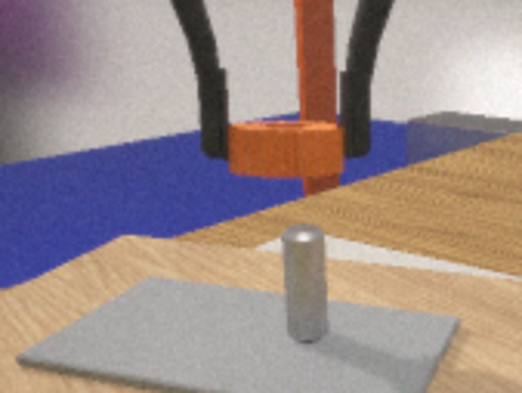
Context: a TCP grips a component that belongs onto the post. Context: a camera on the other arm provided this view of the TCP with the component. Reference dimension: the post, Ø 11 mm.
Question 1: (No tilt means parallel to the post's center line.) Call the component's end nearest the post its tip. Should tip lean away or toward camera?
away
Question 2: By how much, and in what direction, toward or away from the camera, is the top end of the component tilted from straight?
6° away from the camera
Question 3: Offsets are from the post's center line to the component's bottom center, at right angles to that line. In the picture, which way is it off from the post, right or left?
left
